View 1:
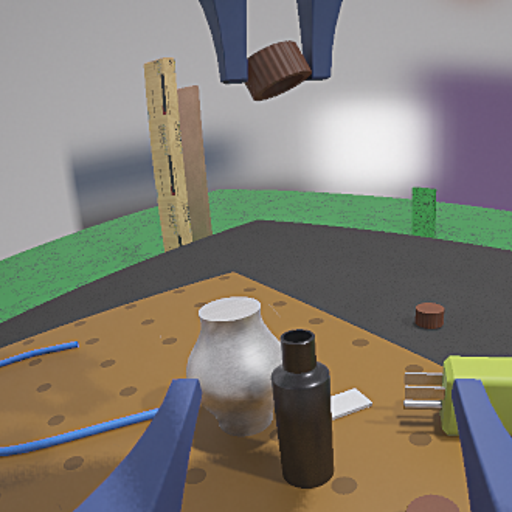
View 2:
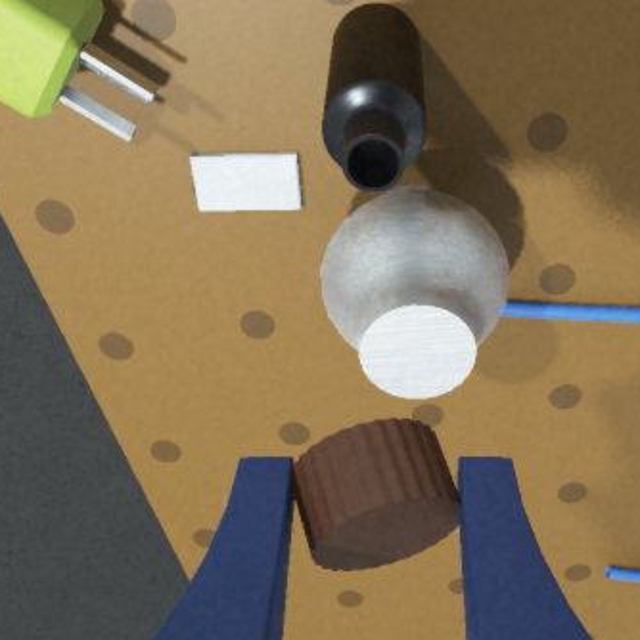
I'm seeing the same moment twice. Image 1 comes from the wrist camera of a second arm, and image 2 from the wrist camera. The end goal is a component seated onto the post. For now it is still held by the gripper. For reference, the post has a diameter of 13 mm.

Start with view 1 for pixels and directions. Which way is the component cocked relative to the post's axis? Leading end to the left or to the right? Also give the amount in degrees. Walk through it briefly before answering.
Leading end at (282, 86)
10 mm back along its center line: (269, 60)
If it were straight, that would be at (281, 56)
The difference has a component of 12.5 px to the left
At about 3.17 px/mm, that's 12.5 / 3.17 = 3.9 mm
Its rear end leans asin(3.9 / 10) = 23° that way, so its leading end points to the right
So: Right, 23 degrees
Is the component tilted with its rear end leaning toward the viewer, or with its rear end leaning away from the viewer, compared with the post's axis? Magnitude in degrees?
Away, 11 degrees
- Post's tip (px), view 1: (297, 336)
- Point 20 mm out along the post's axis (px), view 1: (293, 285)
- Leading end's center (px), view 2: (364, 460)
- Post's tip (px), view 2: (373, 164)
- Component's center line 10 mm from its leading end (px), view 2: (385, 525)
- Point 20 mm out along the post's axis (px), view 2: (371, 211)
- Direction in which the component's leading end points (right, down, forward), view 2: [-0.29, -0.84, 0.45]
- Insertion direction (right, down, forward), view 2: [0.00, -0.67, 0.74]
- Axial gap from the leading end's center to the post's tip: 89.0 mm
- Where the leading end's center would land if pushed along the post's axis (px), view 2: (372, 162)
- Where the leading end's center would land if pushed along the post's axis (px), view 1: (298, 336)
